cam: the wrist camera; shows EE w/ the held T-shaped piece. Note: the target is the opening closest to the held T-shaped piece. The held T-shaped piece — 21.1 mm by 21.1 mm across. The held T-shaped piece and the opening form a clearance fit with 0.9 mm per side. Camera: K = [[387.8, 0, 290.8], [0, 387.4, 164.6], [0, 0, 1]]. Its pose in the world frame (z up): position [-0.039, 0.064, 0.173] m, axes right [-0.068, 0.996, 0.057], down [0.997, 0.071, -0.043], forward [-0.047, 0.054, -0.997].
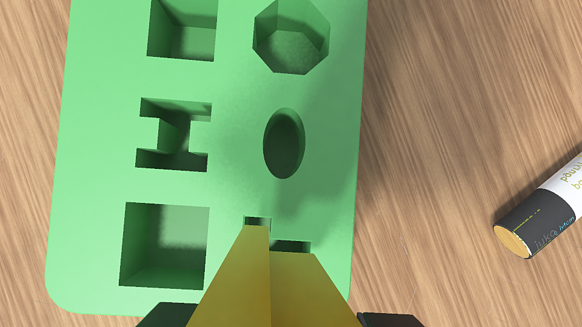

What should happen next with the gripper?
It's lined up and straight, so guide it straight in.
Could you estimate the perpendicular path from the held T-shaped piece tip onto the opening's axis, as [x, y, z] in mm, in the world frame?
[0.0, 0.1, 0.0]
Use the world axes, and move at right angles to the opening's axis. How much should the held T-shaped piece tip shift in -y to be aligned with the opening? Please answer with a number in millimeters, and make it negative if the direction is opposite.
-0.1
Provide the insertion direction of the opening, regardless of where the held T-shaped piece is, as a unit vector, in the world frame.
[0.00, 0.00, -1.00]
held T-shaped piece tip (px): (277, 262)
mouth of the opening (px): (276, 252)
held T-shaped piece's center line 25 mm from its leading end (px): (280, 283)
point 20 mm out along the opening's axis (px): (277, 265)
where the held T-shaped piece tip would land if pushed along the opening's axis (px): (276, 252)
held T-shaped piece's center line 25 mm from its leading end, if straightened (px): (279, 284)
